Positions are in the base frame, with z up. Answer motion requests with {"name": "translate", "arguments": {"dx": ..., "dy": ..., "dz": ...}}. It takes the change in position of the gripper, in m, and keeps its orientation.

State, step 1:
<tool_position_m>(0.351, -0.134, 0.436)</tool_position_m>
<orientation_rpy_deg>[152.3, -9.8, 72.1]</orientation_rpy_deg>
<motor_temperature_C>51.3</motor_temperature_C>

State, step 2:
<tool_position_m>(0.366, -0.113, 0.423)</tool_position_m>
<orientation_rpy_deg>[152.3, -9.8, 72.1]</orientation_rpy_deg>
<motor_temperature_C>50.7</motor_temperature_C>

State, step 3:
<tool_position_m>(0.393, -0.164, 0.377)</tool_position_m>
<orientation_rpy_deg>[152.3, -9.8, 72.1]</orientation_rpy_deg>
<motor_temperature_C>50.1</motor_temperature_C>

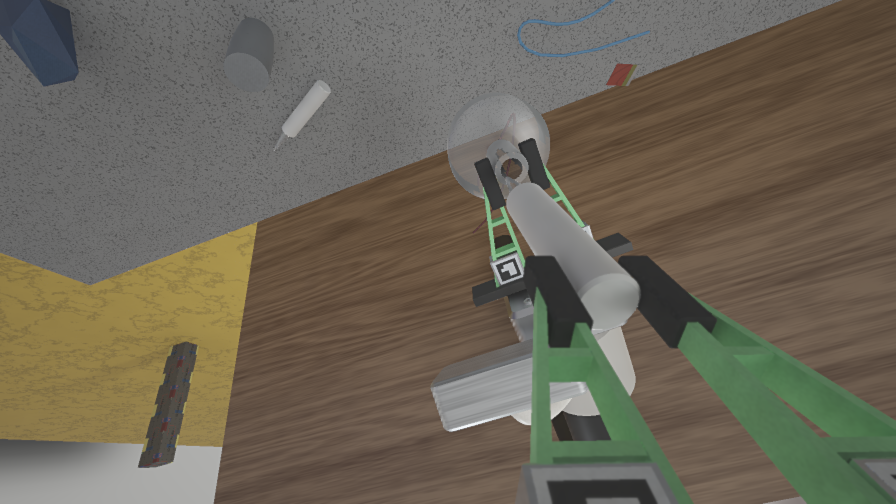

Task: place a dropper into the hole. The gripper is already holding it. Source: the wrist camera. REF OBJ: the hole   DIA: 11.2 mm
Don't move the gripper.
{"name": "translate", "arguments": {"dx": 0.000, "dy": 0.000, "dz": 0.000}}
